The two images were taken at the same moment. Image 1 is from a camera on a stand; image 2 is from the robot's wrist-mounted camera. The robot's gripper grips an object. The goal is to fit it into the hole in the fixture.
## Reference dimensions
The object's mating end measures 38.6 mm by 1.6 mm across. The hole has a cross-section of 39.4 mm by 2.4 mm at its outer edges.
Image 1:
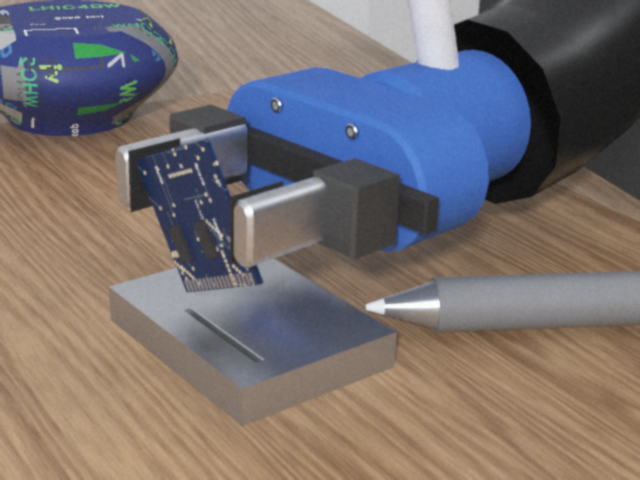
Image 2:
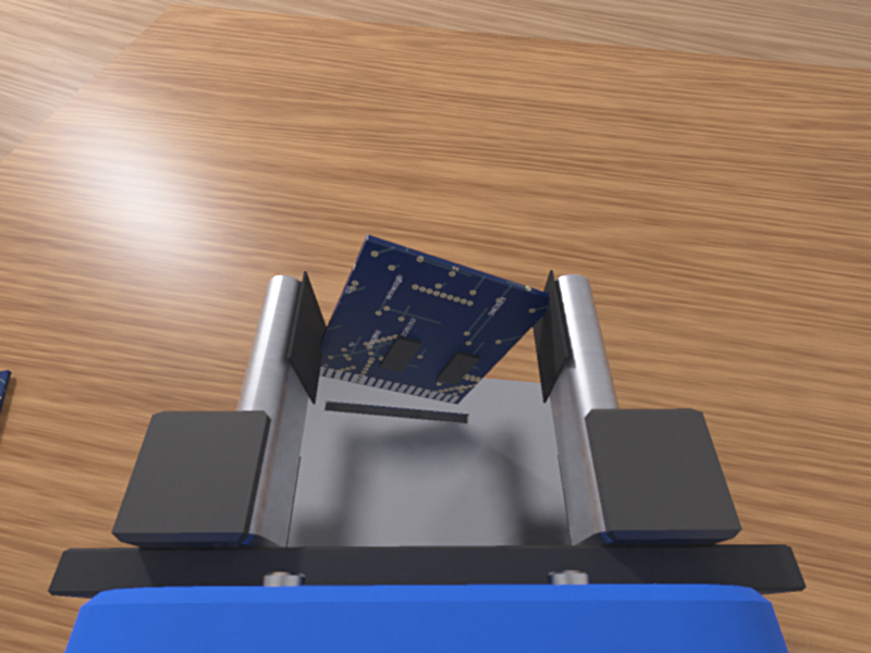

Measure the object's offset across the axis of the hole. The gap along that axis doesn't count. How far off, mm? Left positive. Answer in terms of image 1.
-1 mm

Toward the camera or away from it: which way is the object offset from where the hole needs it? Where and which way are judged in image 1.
Toward

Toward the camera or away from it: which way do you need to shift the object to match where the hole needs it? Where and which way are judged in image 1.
Away

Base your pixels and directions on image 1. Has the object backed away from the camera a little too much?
No

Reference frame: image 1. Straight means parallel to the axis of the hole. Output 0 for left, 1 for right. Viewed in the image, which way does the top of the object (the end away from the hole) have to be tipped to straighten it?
1

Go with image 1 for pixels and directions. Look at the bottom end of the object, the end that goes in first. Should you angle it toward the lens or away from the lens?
away
